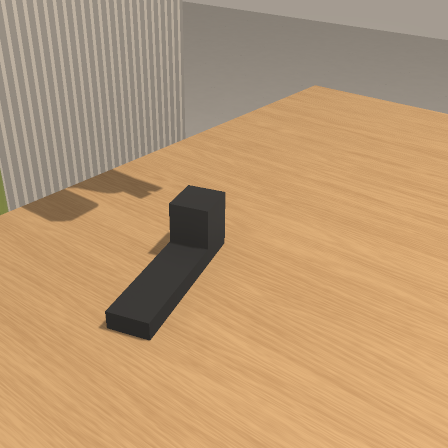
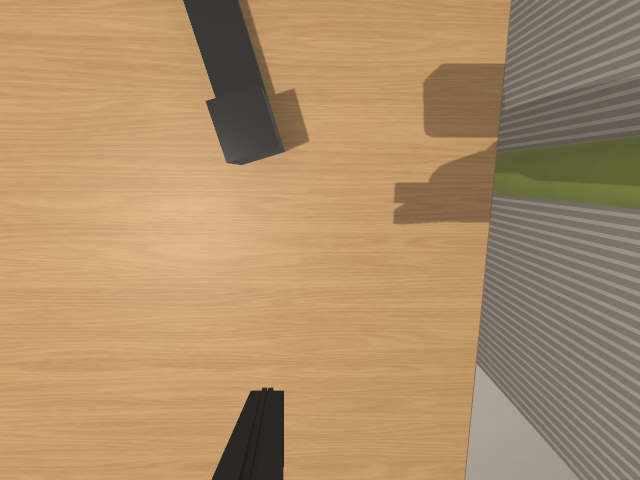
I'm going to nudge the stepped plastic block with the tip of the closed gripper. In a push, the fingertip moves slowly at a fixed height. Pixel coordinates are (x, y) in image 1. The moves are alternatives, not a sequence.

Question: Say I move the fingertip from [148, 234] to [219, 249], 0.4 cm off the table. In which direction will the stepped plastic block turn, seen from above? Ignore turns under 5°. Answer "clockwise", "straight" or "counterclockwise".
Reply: clockwise

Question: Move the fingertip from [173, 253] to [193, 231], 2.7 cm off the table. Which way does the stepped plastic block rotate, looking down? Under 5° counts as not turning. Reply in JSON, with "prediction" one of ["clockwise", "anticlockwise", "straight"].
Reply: {"prediction": "straight"}

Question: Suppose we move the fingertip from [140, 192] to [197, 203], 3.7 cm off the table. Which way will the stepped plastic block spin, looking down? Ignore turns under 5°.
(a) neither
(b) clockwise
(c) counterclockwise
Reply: b
